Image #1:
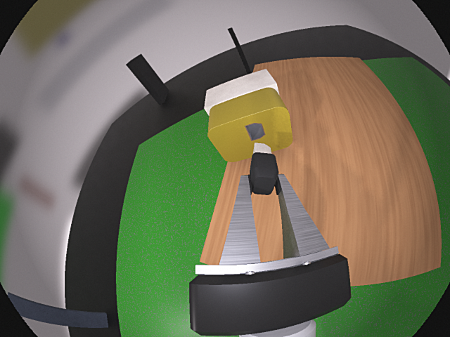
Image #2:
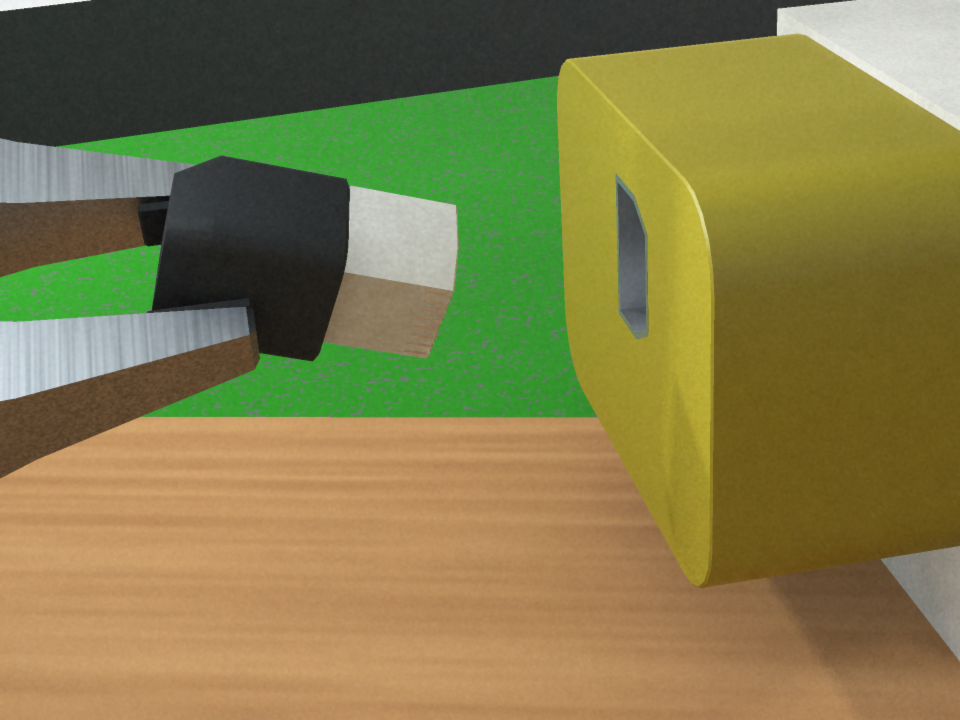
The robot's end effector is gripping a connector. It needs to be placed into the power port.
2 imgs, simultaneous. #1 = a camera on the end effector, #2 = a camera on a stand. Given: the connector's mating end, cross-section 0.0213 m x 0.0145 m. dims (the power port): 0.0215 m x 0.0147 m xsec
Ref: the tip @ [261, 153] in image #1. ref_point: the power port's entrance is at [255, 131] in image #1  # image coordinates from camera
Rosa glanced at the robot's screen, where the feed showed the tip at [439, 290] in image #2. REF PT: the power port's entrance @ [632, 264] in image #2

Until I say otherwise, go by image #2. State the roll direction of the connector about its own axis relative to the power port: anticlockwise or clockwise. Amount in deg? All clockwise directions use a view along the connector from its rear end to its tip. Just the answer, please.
24° clockwise
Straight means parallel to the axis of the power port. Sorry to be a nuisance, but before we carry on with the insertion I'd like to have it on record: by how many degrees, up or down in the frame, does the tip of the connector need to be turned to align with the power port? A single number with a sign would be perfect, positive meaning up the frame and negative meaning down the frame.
+17°
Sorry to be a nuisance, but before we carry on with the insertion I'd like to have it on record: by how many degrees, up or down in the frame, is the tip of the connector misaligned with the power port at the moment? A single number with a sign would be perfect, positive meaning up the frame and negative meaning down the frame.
-17°
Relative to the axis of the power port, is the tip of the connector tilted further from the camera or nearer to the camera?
Further
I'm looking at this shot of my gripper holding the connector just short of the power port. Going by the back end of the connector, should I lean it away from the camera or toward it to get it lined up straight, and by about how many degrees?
Away from the camera, 5°
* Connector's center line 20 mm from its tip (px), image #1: [262, 167]
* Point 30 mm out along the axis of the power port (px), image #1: [261, 153]
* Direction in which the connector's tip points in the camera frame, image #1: [0.13, -0.64, 0.76]
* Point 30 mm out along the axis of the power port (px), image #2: [437, 290]
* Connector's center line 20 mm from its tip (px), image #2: [307, 267]
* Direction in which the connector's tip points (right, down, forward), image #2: [0.96, 0.15, 0.23]
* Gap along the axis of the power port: 29.6 mm
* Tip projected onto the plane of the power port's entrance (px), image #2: [632, 264]
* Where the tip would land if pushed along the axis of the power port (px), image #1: [255, 131]
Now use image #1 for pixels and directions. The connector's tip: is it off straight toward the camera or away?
Away, by 17°.
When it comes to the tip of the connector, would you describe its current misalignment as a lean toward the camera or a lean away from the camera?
Away
